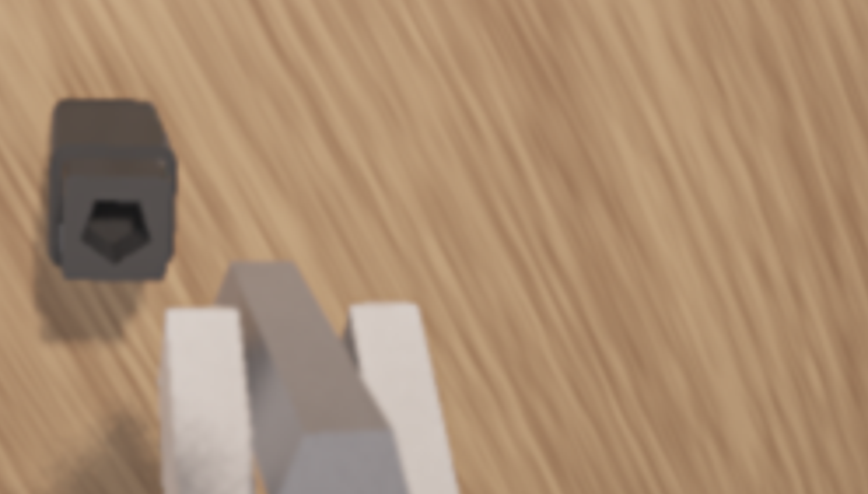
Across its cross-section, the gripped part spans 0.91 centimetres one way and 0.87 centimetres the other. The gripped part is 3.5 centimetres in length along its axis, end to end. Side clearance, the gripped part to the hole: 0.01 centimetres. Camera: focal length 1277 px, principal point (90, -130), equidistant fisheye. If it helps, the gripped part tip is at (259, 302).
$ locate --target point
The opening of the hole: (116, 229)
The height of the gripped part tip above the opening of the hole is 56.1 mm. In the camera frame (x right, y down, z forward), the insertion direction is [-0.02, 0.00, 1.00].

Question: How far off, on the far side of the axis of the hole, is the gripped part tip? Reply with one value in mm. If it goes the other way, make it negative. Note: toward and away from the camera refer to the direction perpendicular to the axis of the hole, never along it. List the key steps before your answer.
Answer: Tip at (259, 302), hole at (116, 229)
Gap along the axis ≈ 56.1 mm
Pushed straight in, it lands at (194, 161)
Its miss has a component of 43.2 px towards the camera
Scale that way ≈ 7.3 px/mm
Offset = 43.2 / 7.3 = 5.9 mm
So: -5.9

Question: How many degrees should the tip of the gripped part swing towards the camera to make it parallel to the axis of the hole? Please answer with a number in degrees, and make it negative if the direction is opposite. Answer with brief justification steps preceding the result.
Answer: Tip at (259, 302)
30 mm back along its center line: (328, 450)
If it were straight, that would be at (327, 446)
The difference has a component of 4.5 px away from the camera
At about 12.85 px/mm, that's 4.5 / 12.85 = 0.4 mm
Its tail end leans asin(0.4 / 30) = 1° that way, so its tip points towards the camera
So: -1
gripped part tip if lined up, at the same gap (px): (143, 399)
